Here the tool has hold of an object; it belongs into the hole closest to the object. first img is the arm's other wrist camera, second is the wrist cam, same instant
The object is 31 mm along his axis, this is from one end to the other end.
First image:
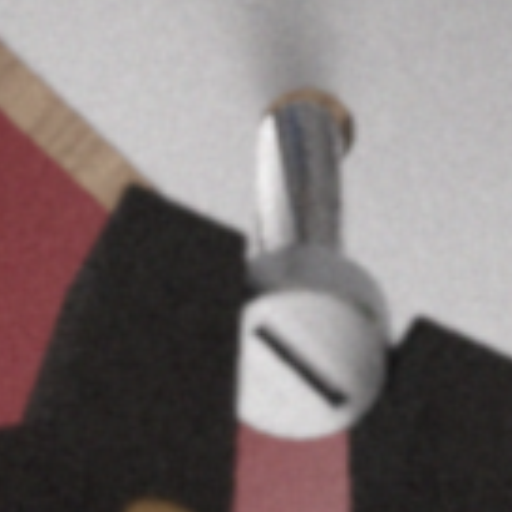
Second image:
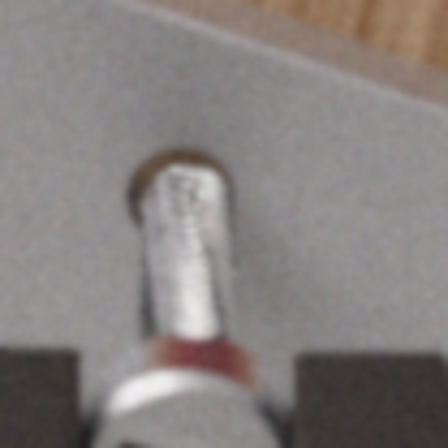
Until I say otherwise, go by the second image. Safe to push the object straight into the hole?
No. Move the object 1 mm left. Then push it straight in.
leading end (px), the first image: (301, 135)
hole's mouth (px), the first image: (307, 131)
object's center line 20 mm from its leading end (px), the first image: (300, 271)
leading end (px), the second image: (188, 205)
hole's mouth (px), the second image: (181, 197)
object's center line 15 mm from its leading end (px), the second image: (187, 320)
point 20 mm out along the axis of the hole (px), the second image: (178, 353)
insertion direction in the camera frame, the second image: [0.00, -0.38, 0.92]
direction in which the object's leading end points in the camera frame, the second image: [0.00, -0.38, 0.92]
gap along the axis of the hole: 1 mm
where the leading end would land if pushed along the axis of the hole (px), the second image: (189, 197)
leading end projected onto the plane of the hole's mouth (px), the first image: (301, 128)
